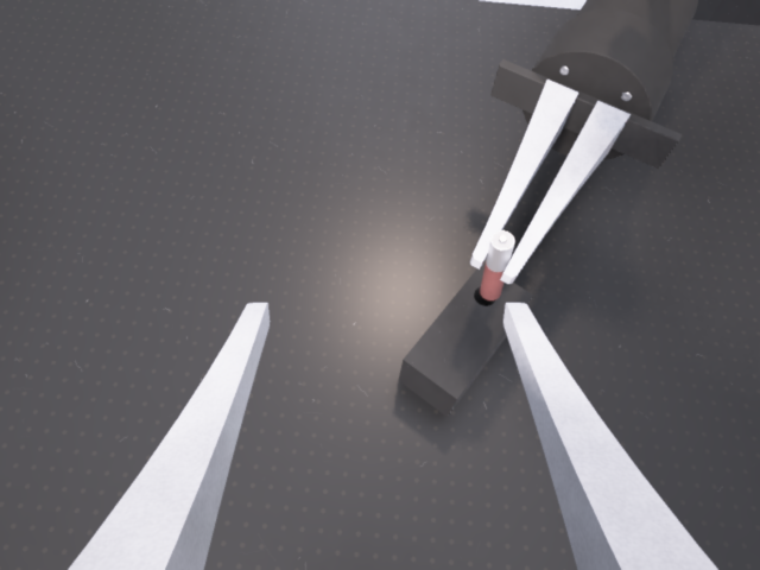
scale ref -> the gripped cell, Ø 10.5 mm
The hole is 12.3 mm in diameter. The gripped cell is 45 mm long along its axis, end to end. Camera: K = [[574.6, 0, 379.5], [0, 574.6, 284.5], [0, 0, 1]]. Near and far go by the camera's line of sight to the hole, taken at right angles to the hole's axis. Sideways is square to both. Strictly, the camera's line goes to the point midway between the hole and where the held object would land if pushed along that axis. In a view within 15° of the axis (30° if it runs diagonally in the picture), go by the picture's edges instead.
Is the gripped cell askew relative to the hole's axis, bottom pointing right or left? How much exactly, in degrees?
right, 6°
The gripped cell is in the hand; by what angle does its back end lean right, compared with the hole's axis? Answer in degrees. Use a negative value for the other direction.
-6
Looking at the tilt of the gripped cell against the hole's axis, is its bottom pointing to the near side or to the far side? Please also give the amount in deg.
near side, 1°
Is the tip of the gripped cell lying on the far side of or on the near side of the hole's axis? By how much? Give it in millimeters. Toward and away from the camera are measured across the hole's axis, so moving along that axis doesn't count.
near side, 9 mm
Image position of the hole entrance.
(484, 296)
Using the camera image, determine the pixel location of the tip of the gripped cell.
(490, 291)
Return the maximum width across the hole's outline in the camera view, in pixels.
23 px
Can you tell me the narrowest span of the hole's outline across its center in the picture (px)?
19 px
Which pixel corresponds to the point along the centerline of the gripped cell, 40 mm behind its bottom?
(501, 245)
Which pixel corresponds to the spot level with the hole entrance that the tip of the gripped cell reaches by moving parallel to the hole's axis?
(481, 310)
